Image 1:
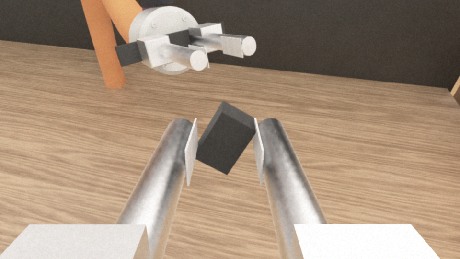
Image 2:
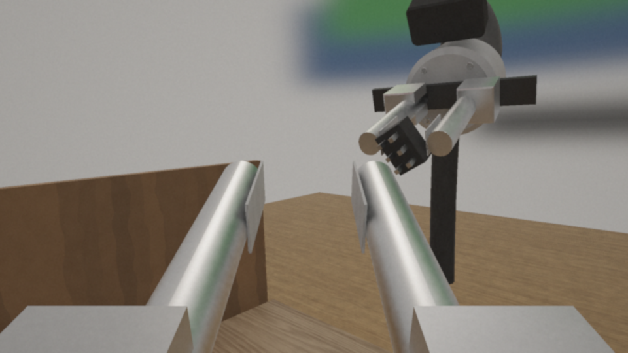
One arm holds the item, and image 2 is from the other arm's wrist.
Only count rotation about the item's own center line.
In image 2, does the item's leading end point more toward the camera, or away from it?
toward
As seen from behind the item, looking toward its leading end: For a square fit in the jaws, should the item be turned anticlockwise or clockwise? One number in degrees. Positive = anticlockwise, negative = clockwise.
31
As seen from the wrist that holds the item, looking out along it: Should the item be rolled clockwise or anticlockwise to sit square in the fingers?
anticlockwise
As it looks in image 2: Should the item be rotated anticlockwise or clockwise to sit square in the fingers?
clockwise
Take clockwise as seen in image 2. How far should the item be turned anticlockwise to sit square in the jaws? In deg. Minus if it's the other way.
-31
